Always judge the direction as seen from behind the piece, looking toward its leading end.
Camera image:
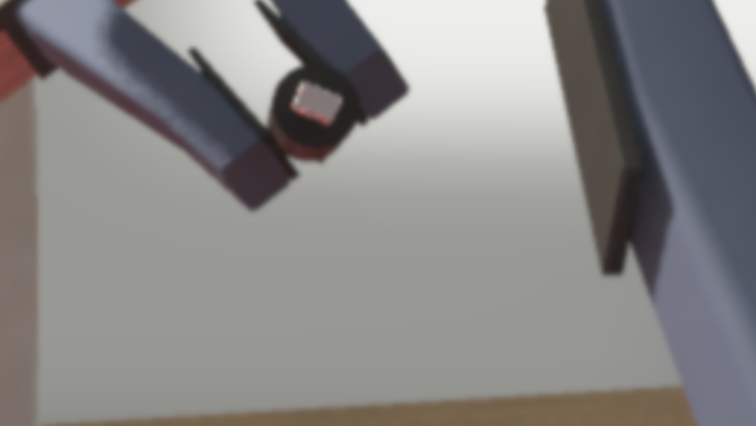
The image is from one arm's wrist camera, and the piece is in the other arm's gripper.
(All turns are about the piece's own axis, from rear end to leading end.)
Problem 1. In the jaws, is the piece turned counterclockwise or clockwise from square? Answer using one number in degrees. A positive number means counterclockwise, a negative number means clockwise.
-29
